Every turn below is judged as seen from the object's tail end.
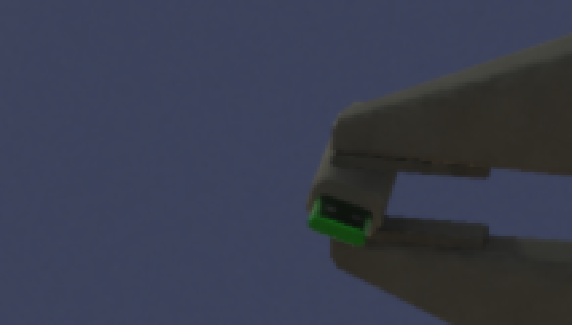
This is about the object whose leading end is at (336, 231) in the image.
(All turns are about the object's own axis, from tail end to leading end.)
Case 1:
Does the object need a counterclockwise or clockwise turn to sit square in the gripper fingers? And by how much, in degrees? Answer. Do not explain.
Clockwise, 16.5°
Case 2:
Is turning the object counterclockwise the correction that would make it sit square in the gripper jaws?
No
